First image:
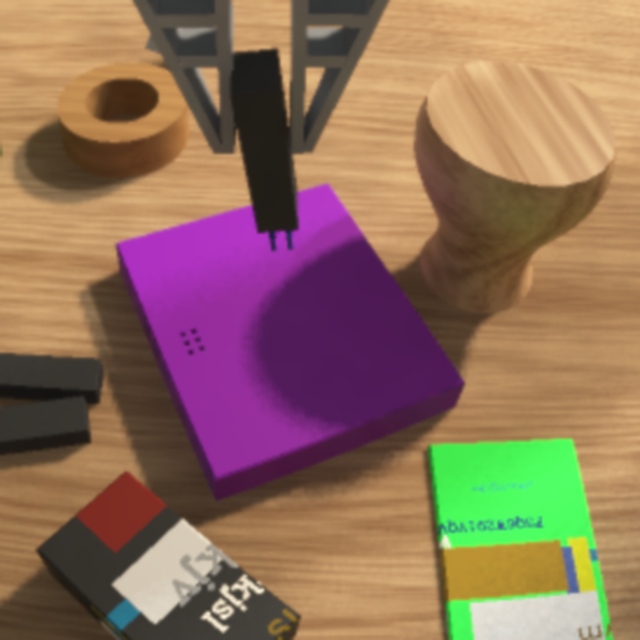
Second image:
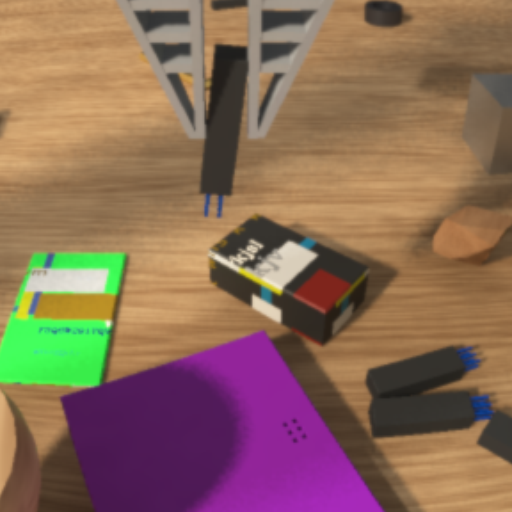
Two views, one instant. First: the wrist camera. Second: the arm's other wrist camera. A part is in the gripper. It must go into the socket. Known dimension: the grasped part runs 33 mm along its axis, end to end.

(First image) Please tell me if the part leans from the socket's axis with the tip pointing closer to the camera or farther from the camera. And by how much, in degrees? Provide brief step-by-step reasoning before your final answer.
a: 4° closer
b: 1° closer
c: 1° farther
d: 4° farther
If it were straight, the part would be seen about 43° from end-on
It's seen about 39° from end-on
Its tail end leans 43 - 39 = 4° closer to the camera, so its tip points farther from the camera
=> d
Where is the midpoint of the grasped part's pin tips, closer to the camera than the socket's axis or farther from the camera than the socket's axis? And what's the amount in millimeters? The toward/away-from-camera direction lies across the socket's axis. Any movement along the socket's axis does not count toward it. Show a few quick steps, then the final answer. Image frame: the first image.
The first image: tip at (282, 235), socket at (192, 341)
The second image: tip at (212, 209), socket at (295, 430)
Let g be the gap along the axis, d the offset away from the first image's camera, and s the offset to the right in the first image
s ≈ 16.6 mm
In the first image it looks 15.3 mm out along the axis: 0.58 g + 0.81 d - 0.07 s = 15.3
In the second image it looks 41.7 mm out along the axis: 0.53 g - 0.83 d - 0.15 s = 41.7
Solving: g = 54.3 mm, d = -18.6 mm
=> 18.6 mm closer
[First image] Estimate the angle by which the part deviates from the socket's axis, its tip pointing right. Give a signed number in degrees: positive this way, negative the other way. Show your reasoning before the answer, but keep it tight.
Tip at (282, 235)
30 mm back along its center line: (257, 88)
If it were straight, that would be at (291, 77)
The difference has a component of 34.9 px left
At about 7.76 px/mm, that's 34.9 / 7.76 = 4.5 mm
Its tail end leans asin(4.5 / 30) = 9° that way, so its tip points right
=> 9
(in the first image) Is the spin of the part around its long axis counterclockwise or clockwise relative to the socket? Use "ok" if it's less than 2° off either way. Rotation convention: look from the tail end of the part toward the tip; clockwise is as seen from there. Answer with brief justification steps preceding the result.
Across its tip, its midline runs from (271, 236) to (292, 234)
Matched to the socket, that would run from (272, 239) to (291, 231)
So it's rolled about 23° clockwise
=> Clockwise
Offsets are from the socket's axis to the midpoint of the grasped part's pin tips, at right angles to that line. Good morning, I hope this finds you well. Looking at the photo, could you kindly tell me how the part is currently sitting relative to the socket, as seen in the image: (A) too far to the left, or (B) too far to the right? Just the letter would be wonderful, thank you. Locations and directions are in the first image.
B
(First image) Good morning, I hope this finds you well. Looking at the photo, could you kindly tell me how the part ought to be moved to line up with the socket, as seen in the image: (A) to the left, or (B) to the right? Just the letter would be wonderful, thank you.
A
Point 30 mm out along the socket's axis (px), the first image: (185, 250)
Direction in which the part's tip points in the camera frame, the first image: [0.12, 0.66, 0.75]
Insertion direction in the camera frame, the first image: [-0.03, 0.71, 0.70]
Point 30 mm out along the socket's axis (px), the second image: (301, 353)
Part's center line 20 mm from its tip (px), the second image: (223, 118)
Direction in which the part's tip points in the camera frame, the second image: [-0.11, 0.86, 0.50]
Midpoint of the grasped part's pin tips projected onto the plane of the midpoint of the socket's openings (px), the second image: (223, 374)
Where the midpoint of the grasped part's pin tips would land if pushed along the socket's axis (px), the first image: (270, 413)
